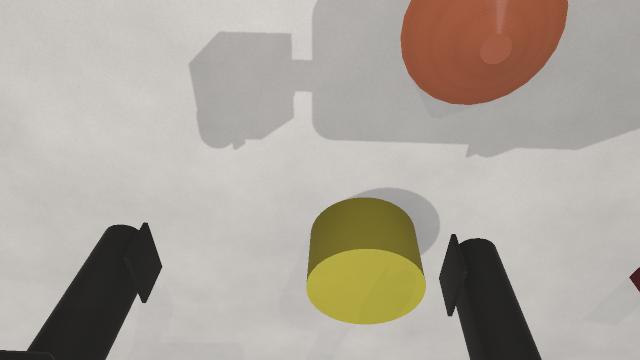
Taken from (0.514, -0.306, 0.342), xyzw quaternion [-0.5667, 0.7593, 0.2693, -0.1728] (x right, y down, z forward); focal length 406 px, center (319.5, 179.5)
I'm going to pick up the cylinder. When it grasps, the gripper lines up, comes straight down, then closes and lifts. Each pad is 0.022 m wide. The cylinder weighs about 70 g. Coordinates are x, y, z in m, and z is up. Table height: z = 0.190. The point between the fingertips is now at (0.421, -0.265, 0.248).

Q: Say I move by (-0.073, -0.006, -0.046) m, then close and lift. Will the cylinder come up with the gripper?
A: Yes.

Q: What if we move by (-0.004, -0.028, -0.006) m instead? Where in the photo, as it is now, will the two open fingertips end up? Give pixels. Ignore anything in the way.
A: (239, 225) and (528, 236)

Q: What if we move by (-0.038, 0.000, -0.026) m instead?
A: (222, 260) and (443, 269)
